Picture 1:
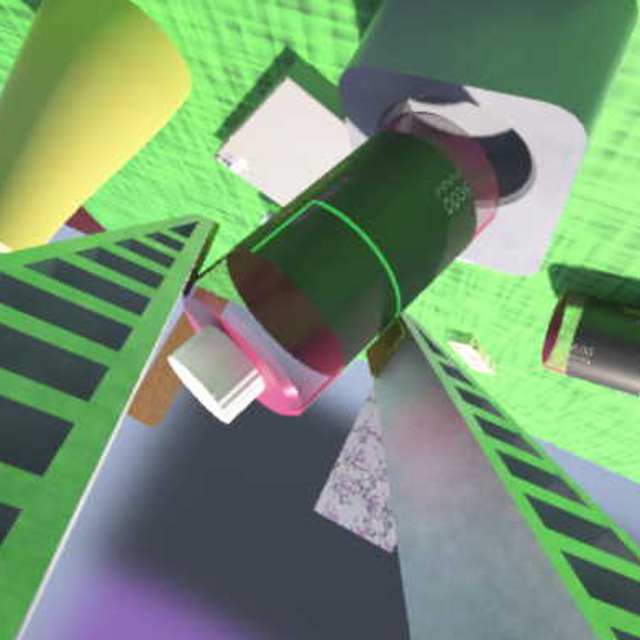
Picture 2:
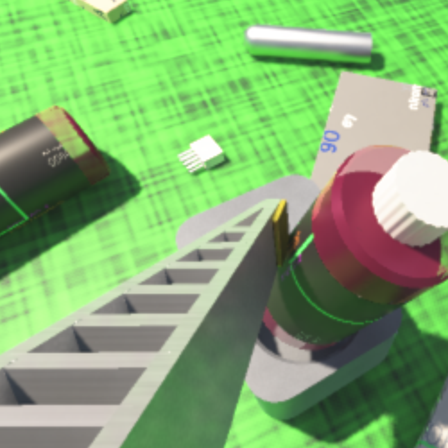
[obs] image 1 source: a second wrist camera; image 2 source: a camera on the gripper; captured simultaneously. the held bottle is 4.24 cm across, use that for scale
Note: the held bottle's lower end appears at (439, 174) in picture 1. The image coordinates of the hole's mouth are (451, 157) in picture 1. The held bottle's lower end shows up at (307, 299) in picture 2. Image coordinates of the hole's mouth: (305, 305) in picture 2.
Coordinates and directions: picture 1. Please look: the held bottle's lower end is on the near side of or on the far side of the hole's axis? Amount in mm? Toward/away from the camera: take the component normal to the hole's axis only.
near side, 0.3 mm

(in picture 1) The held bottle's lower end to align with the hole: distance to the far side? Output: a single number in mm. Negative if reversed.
0.3

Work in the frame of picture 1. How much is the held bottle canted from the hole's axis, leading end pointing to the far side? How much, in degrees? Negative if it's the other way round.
10

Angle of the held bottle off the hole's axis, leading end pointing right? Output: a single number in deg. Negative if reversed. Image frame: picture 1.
18

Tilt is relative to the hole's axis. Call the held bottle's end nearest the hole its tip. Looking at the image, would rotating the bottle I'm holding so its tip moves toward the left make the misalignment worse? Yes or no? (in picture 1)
No
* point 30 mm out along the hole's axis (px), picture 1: (411, 240)
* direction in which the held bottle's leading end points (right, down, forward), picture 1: [0.70, -0.63, 0.34]
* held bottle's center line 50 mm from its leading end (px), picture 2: (357, 254)
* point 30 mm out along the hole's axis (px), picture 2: (303, 274)
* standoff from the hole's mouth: 6.8 mm
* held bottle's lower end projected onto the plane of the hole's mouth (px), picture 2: (307, 305)
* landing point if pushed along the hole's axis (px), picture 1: (448, 156)
